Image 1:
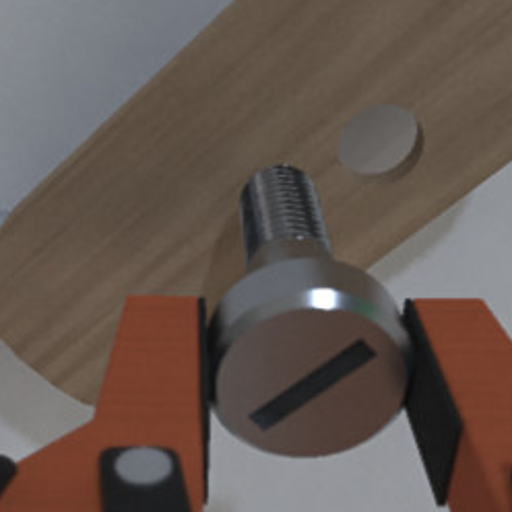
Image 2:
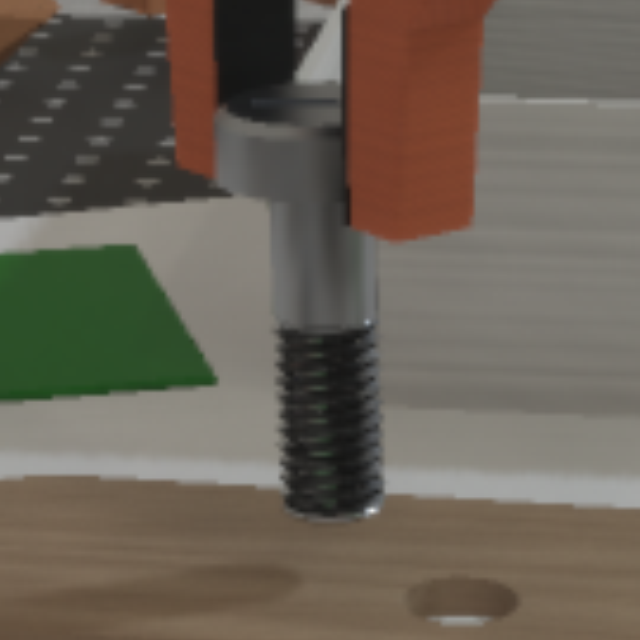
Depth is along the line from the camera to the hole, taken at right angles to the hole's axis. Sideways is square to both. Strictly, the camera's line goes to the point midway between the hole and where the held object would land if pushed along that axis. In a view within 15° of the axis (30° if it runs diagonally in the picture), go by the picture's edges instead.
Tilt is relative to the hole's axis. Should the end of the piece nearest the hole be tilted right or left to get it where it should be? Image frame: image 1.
left

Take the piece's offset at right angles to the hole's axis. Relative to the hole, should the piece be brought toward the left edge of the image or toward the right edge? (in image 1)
It should be brought toward the right edge.
